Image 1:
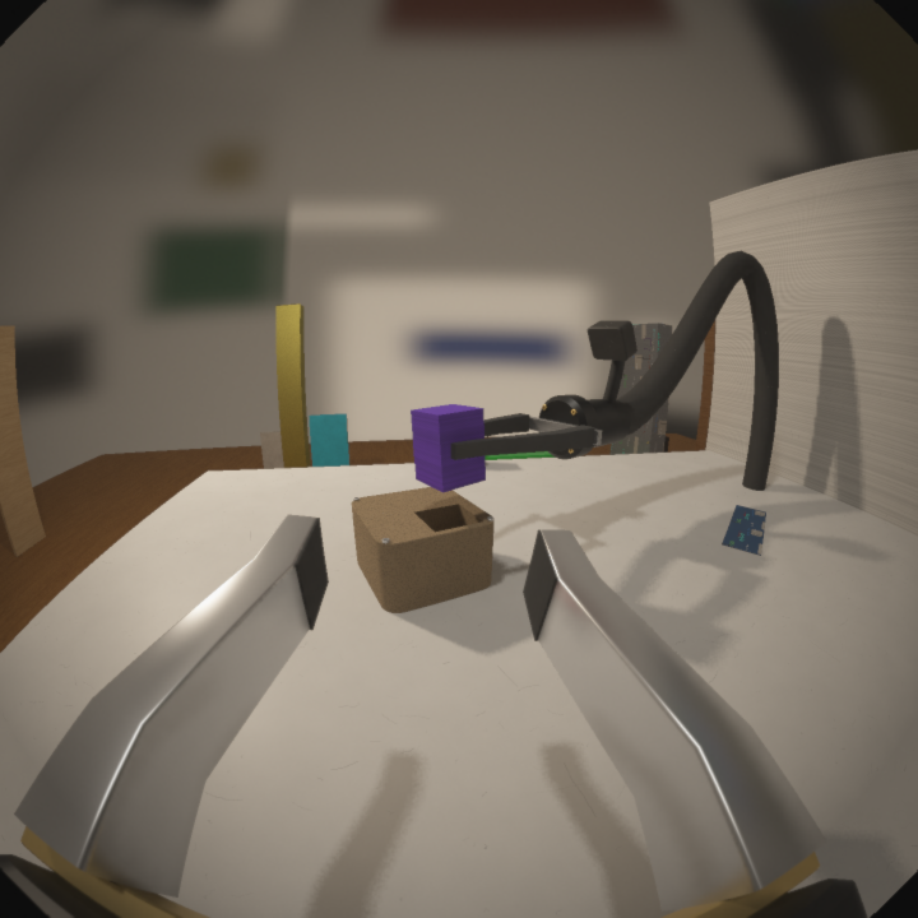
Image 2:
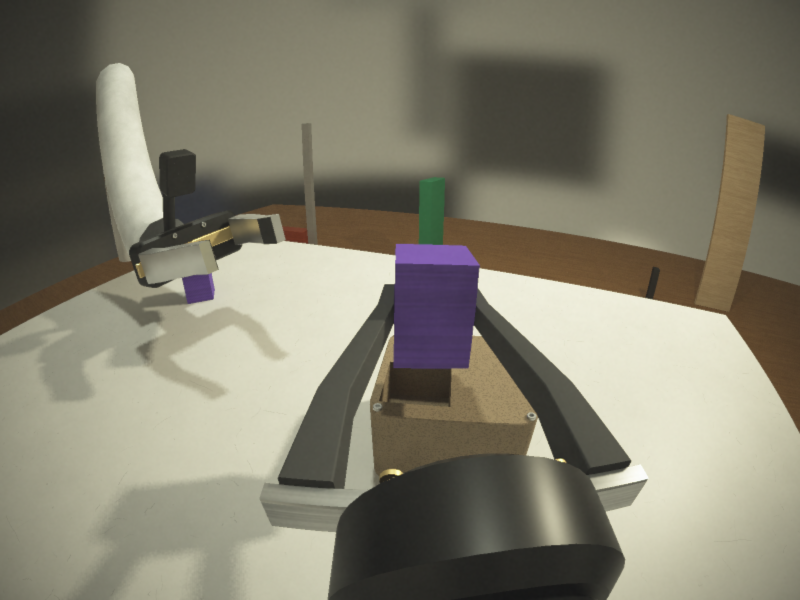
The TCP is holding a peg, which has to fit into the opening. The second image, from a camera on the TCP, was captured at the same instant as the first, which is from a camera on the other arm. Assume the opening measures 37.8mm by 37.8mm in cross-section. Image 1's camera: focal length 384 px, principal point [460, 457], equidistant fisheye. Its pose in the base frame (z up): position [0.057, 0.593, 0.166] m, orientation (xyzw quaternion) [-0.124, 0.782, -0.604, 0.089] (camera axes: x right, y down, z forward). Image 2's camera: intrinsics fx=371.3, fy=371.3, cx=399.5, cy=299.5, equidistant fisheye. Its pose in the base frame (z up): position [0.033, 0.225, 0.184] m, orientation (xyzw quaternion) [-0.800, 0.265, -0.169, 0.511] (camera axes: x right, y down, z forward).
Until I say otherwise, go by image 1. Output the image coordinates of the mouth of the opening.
[447, 516]
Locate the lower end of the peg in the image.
[450, 480]
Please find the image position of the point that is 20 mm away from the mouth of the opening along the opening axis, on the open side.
[447, 490]
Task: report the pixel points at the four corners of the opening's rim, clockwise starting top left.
[413, 512], [458, 503], [483, 521], [434, 532]
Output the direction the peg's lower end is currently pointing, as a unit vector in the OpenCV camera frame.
[0.05, 0.96, 0.27]
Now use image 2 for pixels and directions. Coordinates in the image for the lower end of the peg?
[428, 349]
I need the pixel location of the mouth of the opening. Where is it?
[417, 382]
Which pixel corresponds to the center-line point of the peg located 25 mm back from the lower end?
[431, 305]
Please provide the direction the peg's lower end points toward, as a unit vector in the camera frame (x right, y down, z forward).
[-0.02, 0.93, 0.37]
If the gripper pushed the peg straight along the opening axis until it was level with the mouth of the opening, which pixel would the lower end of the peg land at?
[426, 388]
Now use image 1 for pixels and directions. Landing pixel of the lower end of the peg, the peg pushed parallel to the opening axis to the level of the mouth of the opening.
[450, 513]
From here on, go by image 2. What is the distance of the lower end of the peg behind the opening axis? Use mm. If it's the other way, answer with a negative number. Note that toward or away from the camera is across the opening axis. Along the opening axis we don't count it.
-5.1
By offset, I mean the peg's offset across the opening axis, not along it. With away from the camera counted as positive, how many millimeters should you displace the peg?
5.1 mm
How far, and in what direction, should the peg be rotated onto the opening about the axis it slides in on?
8 degrees clockwise
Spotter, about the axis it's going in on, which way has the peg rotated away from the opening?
Counterclockwise
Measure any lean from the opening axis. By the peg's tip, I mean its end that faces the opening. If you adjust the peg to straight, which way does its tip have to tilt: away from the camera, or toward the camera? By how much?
Away from the camera, 3 degrees
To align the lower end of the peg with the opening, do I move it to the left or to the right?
Left
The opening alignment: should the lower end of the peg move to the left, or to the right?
Left
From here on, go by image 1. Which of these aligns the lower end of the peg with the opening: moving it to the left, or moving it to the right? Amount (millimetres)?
1.8 mm left
